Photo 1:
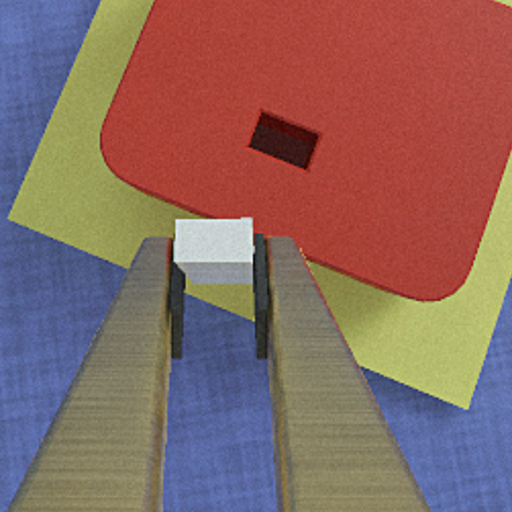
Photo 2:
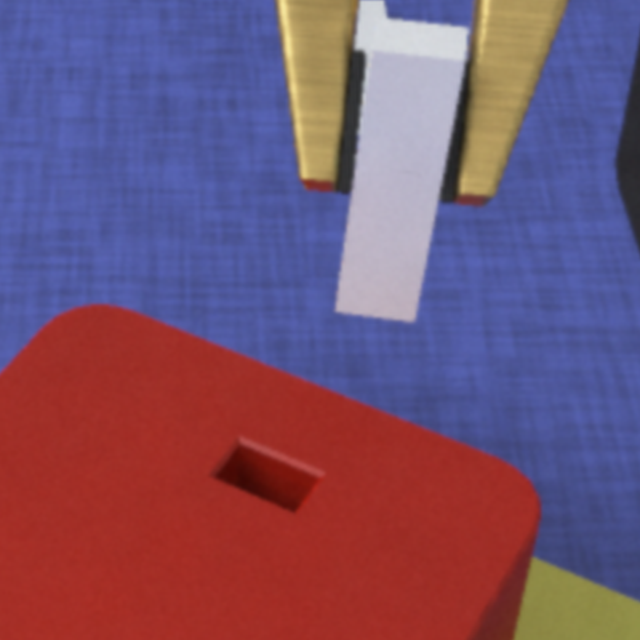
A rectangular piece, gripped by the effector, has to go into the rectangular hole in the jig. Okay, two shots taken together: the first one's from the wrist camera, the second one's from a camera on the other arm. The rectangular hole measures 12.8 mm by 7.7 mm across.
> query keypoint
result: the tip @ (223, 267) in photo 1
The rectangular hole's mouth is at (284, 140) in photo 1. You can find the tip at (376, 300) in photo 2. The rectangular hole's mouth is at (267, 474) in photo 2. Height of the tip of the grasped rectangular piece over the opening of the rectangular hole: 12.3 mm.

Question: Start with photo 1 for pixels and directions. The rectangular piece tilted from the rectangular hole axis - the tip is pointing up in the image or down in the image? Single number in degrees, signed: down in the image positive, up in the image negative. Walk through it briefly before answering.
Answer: Tip at (223, 267)
30 mm back along its center line: (218, 252)
If it were straight, that would be at (224, 271)
The difference has a component of 19.6 px up in the image
At about 6.39 px/mm, that's 19.6 / 6.39 = 3.1 mm
Its top leans asin(3.1 / 30) = 6° that way, so its tip points down in the image
So: 6
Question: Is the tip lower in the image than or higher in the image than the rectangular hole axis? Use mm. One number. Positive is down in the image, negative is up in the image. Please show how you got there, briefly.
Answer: Tip at (223, 267), rectangular hole at (284, 140)
Gap along the axis ≈ 12.3 mm
Pushed straight in, it lands at (223, 265)
Its miss has a component of 124.9 px down in the image
Scale that way ≈ 5.05 px/mm
Offset = 124.9 / 5.05 = 24.7 mm
So: 24.7
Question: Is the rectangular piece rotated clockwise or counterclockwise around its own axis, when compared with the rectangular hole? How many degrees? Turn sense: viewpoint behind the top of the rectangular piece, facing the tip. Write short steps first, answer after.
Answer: Across its tip, its midline runs from (194, 267) to (253, 267)
Matched to the rectangular hole, that would run from (196, 255) to (251, 278)
So it's rolled about 22° counterclockwise
So: 22 deg counterclockwise
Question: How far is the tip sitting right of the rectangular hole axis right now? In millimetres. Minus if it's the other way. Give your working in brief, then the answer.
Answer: Tip at (223, 267), rectangular hole at (284, 140)
Gap along the axis ≈ 12.3 mm
Pushed straight in, it lands at (223, 265)
Its miss has a component of 61.2 px left
Scale that way ≈ 4.94 px/mm
Offset = 61.2 / 4.94 = 12.4 mm
So: -12.4
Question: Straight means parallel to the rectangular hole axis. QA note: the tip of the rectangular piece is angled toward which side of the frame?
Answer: Right
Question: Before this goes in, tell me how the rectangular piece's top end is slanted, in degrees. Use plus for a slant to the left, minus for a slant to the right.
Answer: +2°
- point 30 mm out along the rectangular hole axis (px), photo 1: (293, 125)
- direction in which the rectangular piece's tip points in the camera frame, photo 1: [0.04, 0.32, 0.95]
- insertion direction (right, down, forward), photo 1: [0.00, 0.22, 0.97]
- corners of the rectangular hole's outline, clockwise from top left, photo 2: (240, 440), (321, 474), (295, 510), (213, 474)
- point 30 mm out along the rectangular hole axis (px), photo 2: (276, 317)
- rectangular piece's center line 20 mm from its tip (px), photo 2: (392, 203)
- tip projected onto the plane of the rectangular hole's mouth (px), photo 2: (369, 362)
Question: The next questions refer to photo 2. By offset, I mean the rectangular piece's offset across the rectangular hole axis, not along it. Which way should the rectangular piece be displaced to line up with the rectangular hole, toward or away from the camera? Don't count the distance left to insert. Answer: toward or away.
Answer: toward
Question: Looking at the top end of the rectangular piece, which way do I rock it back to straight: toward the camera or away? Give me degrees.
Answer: Away from the camera, 6°
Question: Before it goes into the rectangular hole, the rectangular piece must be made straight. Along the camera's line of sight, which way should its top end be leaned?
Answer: Away from the camera
